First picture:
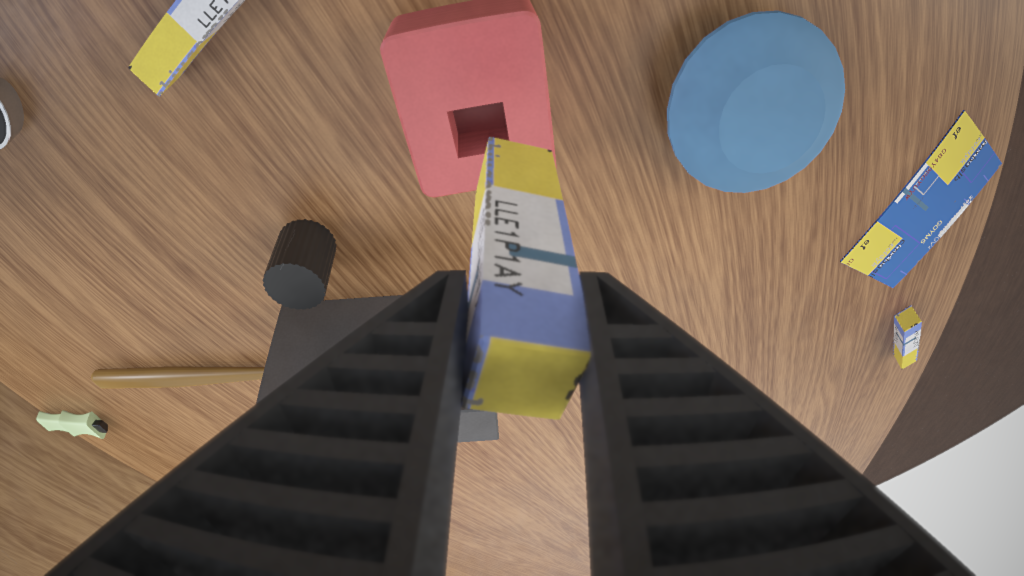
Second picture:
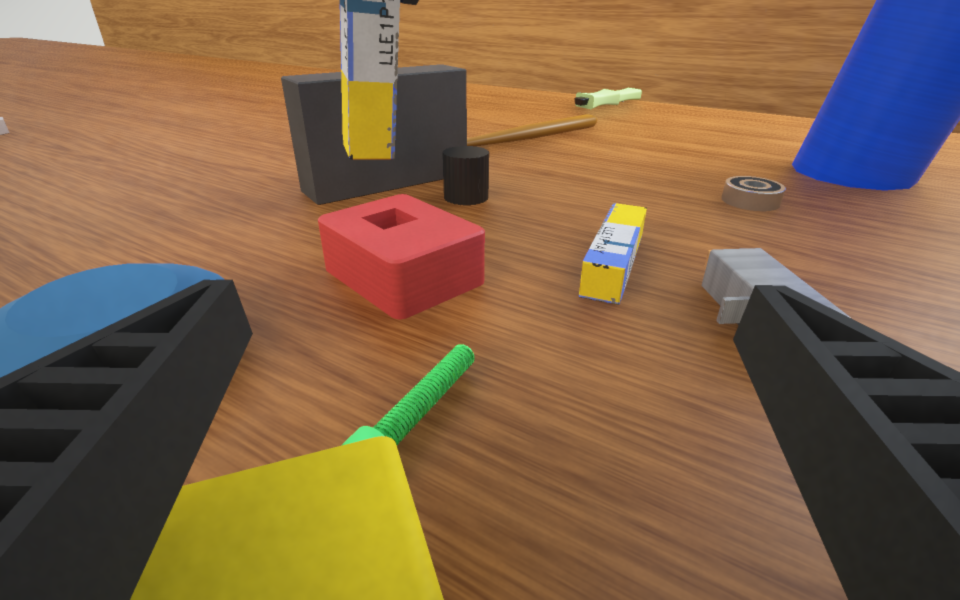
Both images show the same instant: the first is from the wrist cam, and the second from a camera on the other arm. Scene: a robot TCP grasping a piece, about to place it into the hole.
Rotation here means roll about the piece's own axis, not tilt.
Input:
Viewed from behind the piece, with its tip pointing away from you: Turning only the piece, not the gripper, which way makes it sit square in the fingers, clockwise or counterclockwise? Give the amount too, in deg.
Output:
Counterclockwise, 14°
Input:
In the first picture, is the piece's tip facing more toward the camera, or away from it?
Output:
Away
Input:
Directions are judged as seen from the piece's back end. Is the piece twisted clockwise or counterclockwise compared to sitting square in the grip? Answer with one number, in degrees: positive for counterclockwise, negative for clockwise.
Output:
-14
